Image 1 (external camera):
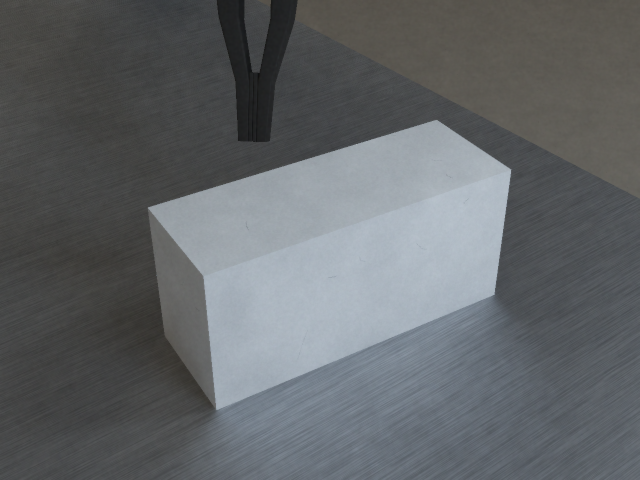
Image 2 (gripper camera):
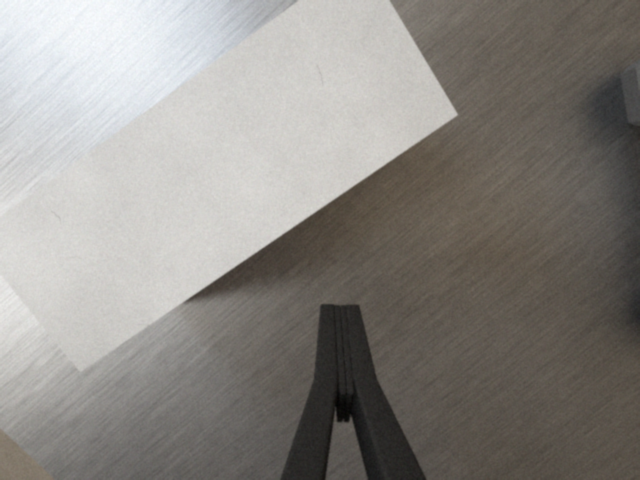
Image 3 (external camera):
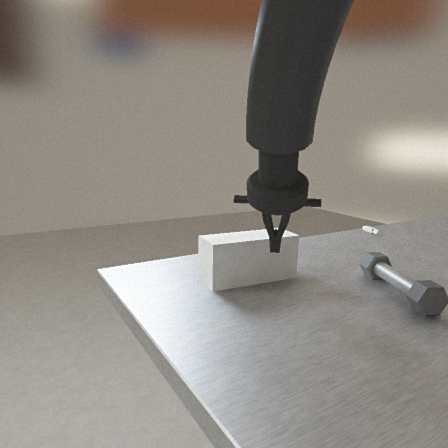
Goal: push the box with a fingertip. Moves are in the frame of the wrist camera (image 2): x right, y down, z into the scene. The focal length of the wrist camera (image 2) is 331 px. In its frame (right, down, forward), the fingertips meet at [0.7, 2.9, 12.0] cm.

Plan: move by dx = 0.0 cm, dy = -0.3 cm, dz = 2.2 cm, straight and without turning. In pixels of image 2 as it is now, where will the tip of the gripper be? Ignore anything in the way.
[334, 301]

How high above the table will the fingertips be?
4.5 cm

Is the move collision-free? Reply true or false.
true

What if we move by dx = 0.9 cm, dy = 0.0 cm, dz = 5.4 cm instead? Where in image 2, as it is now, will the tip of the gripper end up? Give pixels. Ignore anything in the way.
[350, 294]

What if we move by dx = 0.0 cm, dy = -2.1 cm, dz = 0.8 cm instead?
[337, 260]

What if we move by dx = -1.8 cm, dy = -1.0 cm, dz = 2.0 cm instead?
[293, 285]

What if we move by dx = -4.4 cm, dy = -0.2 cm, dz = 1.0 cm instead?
[225, 307]

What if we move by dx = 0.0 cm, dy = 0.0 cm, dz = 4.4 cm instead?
[333, 298]

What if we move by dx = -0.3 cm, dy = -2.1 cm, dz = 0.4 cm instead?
[329, 260]

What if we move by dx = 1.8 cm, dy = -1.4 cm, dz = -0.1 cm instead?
[390, 280]

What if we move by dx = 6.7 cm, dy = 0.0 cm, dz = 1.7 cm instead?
[498, 309]
